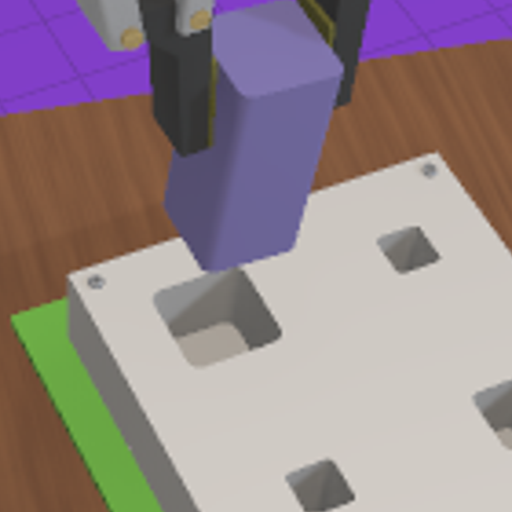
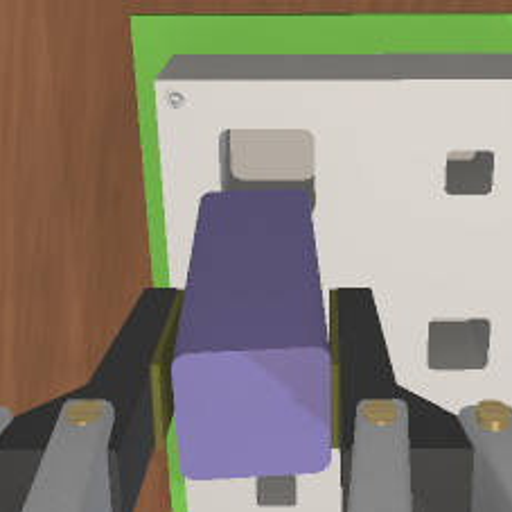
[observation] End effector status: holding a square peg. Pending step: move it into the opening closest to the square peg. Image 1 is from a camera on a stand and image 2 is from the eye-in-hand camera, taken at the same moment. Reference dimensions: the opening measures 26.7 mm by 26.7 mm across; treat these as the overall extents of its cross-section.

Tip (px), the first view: (228, 224)
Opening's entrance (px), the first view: (216, 315)
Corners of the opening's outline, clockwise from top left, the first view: (147, 294), (239, 262), (286, 337), (192, 371)
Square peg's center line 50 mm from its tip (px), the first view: (264, 70)
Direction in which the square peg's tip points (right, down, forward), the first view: [-0.10, 0.57, 0.81]
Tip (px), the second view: (256, 239)
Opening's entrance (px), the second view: (267, 173)
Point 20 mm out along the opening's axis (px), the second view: (262, 206)
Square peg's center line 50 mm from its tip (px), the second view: (254, 386)
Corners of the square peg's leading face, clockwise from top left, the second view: (198, 192), (309, 188), (310, 283), (204, 288)
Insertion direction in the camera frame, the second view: [0.00, -0.31, 0.95]
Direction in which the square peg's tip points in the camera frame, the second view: [-0.07, -0.32, 0.95]
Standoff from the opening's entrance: 36 mm
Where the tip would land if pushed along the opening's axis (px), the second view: (267, 173)
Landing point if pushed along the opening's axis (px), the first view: (216, 316)

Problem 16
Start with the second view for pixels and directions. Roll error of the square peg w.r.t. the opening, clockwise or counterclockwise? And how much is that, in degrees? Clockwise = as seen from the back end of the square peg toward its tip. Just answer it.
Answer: 0°

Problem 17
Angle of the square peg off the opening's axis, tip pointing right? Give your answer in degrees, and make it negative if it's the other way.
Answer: -4

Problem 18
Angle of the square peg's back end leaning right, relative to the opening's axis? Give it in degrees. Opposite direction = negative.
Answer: +4
